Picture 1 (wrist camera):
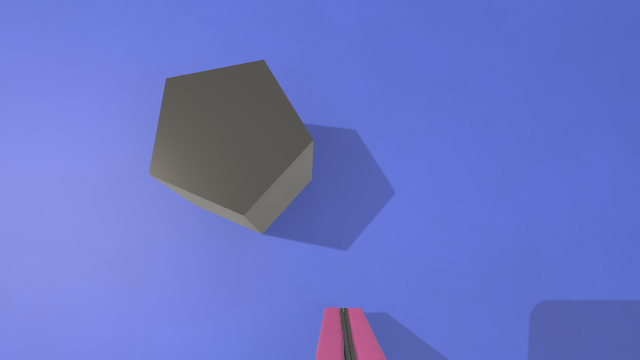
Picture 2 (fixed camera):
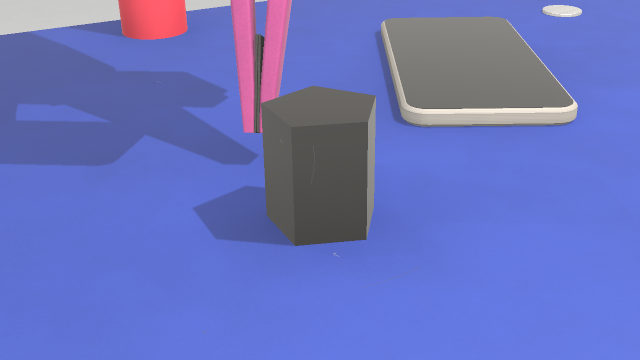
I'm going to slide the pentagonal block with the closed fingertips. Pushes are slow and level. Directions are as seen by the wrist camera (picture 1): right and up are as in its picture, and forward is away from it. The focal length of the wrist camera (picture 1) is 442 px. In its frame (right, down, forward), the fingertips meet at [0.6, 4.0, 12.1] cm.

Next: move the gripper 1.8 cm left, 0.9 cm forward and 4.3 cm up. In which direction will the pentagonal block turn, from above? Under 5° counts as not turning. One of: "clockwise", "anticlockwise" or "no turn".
anticlockwise

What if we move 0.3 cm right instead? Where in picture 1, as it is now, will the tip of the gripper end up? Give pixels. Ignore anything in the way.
[352, 327]
